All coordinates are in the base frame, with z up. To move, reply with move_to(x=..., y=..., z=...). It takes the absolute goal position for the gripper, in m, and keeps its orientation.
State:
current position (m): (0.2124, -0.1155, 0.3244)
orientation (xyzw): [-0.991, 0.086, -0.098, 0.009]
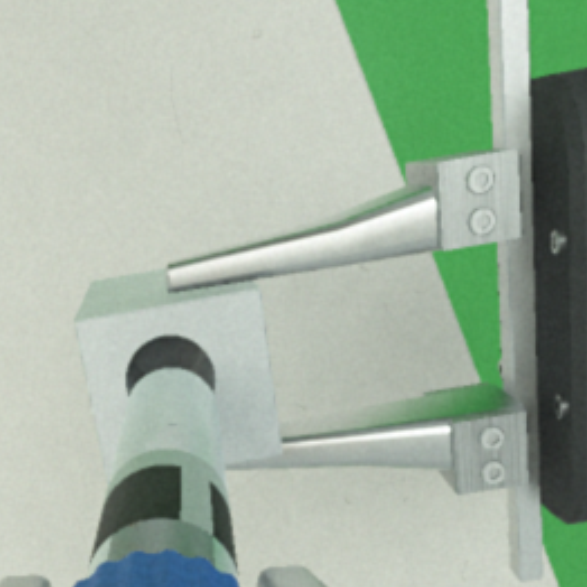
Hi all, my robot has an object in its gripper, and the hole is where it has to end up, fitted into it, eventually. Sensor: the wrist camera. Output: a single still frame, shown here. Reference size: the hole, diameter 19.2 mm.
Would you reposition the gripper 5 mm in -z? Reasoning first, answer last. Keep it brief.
Now at (0.2124, -0.1155, 0.3244)
Move by (0.0000, 0.0000, -0.0050)
x: 0.2124 + 0.0000 = 0.2124
y: -0.1155 + 0.0000 = -0.1155
z: 0.3244 - 0.0050 = 0.3194
Answer: move_to(x=0.2124, y=-0.1155, z=0.3194)
